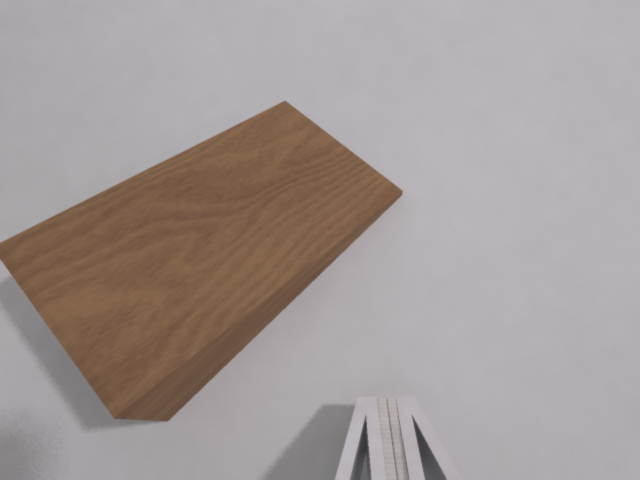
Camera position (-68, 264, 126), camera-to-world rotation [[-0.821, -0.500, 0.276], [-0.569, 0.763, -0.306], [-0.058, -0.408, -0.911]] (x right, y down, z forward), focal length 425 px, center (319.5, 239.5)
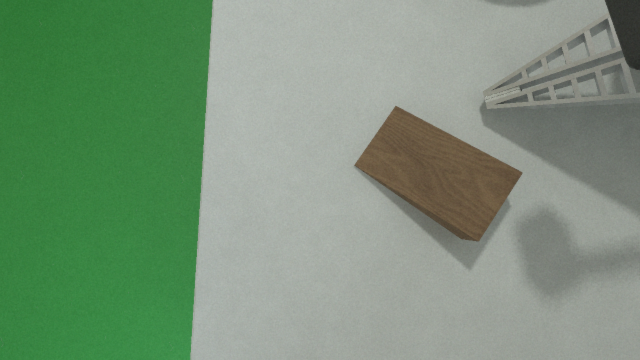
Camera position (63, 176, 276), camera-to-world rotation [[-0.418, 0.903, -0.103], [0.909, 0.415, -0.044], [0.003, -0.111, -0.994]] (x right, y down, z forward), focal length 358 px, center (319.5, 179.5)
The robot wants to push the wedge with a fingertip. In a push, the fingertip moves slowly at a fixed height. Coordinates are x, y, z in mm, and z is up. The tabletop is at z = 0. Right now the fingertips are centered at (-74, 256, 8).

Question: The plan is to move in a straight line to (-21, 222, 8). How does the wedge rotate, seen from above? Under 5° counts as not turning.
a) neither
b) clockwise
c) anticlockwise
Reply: c

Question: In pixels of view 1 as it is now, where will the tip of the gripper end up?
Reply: (296, 218)
